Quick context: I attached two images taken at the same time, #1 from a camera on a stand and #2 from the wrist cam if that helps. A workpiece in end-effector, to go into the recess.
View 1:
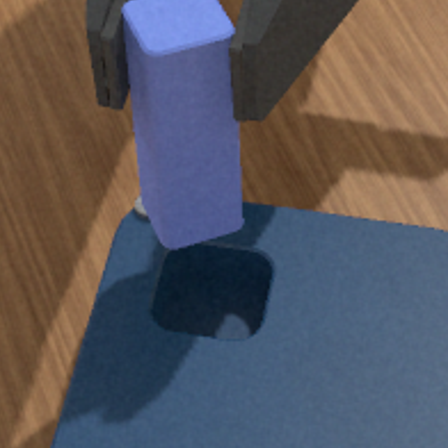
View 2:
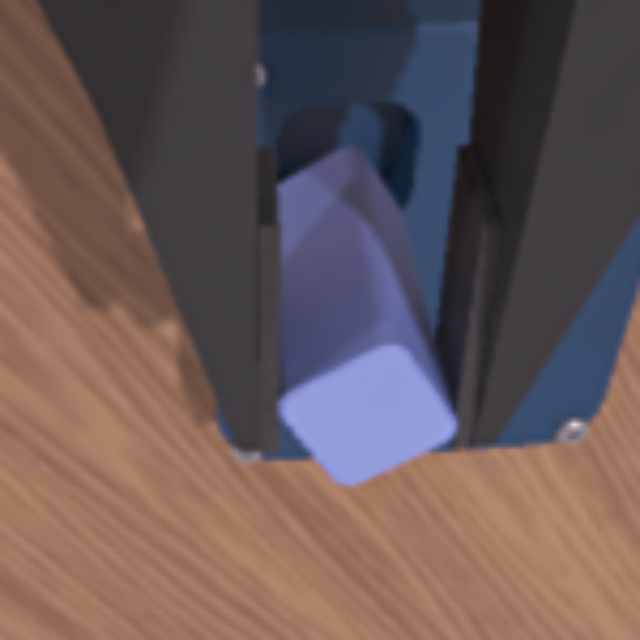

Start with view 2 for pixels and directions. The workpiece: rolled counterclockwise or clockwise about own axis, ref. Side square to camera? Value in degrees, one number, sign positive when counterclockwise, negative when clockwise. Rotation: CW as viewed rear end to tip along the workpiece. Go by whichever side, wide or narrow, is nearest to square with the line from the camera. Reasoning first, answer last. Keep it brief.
Across its tip, its midline runs from (289, 235) to (379, 184)
Square to the camera, that would run from (282, 219) to (385, 200)
So it's rolled about 22° counterclockwise
Answer: 22
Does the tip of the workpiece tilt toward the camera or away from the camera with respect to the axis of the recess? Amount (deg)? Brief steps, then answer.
If it were straight, the workpiece would be seen about 37° from end-on
It's seen about 30° from end-on
Its rear end leans 37 - 30 = 7° toward the camera, so its tip points away from the camera
Answer: Away, 7°
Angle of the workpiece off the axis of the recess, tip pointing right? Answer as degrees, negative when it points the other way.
1
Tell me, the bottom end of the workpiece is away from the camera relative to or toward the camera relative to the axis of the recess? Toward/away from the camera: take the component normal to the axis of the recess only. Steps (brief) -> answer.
View 2: tip at (333, 210), recess at (347, 169)
View 1: tip at (192, 214), recess at (212, 288)
Let g be the gap along the axis, d the offset away from view 2's camera, and s the offset to the right in view 2
s ≈ -3.1 mm
In view 2 it looks 4.9 mm out along the axis: 0.58 g + 0.82 d + 0.01 s = 4.9
In view 1 it looks 13.5 mm out along the axis: 0.58 g - 0.81 d - 0.01 s = 13.5
Solving: g = 15.9 mm, d = -5.2 mm
Answer: Toward
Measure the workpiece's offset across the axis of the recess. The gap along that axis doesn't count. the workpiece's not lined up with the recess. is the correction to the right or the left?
to the right
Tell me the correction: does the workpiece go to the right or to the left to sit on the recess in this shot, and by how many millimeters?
To the right, 3.1 millimeters
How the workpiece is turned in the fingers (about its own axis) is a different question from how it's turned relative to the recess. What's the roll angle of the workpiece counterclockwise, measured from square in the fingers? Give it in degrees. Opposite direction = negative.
32
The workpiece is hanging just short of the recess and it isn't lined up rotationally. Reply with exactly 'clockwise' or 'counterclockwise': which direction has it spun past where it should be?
counterclockwise
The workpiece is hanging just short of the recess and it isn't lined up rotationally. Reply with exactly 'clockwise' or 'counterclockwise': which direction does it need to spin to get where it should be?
clockwise
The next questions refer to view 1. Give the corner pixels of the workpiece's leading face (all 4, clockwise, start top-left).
(142, 199), (215, 178), (243, 229), (167, 251)
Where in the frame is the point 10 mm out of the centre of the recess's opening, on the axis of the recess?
(210, 256)
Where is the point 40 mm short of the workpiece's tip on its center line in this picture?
(179, 40)
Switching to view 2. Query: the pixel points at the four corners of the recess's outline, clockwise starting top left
(278, 110), (422, 104), (409, 222), (277, 229)
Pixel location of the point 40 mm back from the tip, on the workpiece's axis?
(364, 393)
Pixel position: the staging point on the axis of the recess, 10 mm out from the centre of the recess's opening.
(356, 209)
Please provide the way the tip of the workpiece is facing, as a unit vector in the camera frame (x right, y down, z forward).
[-0.03, -0.64, 0.77]
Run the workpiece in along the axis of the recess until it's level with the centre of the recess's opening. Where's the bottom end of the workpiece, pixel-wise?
(320, 144)
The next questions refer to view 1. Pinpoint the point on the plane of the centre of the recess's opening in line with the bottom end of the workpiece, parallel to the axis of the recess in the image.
(195, 266)
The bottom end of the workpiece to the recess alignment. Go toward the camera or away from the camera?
Toward
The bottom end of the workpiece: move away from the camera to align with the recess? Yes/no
No
